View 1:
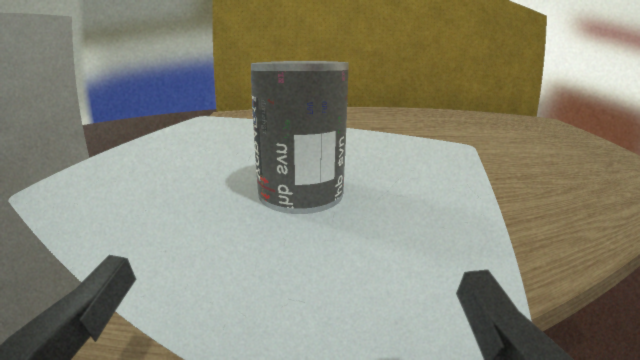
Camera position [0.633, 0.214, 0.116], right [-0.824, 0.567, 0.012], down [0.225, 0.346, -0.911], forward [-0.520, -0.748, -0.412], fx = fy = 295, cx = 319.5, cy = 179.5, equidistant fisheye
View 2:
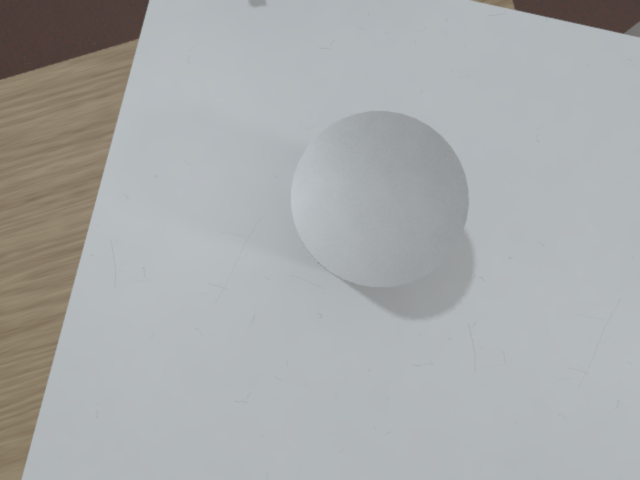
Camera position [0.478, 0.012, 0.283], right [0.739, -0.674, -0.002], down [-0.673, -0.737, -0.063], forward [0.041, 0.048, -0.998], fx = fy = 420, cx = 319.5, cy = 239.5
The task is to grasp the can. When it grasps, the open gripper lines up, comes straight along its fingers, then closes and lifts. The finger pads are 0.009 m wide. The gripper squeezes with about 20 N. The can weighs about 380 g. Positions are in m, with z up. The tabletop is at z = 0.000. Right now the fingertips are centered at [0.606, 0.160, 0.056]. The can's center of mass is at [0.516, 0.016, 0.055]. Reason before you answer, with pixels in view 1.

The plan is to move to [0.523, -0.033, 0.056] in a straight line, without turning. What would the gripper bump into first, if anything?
Path of the gripper's tip: [286, 286] to [265, 120]
Height above the table: 0.056 m to 0.056 m
After 0.151 m, a finger hits the can at [337, 132].
Answer: The can
